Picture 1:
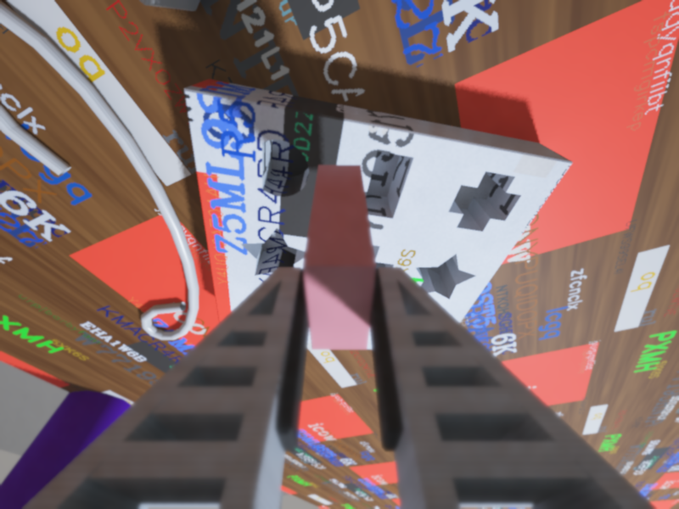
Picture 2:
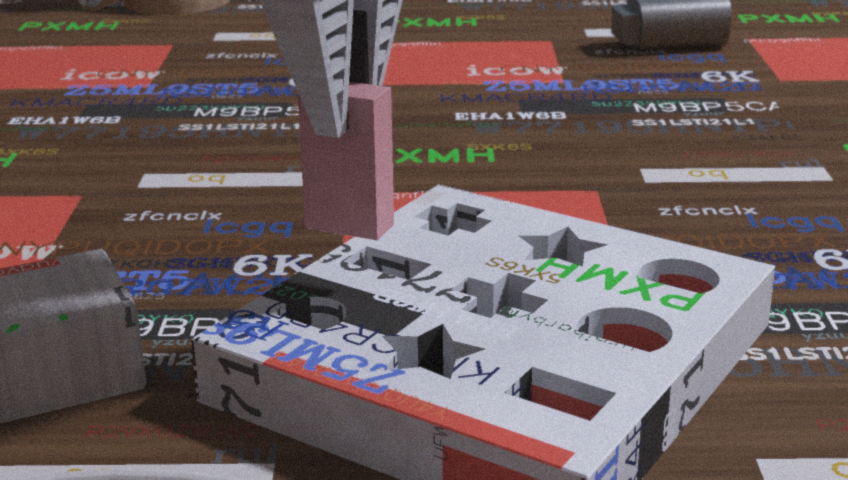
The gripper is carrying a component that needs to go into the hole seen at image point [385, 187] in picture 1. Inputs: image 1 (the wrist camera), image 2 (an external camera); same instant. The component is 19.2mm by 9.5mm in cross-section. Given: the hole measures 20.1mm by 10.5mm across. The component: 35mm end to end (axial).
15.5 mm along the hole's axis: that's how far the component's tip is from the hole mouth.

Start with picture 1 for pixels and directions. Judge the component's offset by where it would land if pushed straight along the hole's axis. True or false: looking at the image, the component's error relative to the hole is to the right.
False
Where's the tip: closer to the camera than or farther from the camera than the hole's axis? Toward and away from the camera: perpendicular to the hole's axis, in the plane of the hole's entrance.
closer
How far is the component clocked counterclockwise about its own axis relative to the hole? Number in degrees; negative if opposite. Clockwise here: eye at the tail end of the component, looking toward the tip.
10
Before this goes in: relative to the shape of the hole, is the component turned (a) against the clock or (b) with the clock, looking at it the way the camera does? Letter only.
a
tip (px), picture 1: (339, 202)
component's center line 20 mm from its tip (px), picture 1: (339, 252)
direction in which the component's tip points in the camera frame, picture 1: [0.00, -0.63, 0.78]
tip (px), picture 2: (349, 226)
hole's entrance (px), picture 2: (387, 262)
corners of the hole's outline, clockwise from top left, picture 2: (343, 261), (366, 246), (431, 264), (409, 280)
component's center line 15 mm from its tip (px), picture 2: (347, 168)
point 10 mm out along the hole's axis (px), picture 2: (386, 226)
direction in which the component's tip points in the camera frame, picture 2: [0.01, 0.90, 0.43]
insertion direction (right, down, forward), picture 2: [0.01, 0.90, 0.43]
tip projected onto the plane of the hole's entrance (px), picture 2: (351, 283)
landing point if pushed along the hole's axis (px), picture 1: (339, 177)
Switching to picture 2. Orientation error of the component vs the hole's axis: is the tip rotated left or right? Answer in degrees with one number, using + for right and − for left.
0
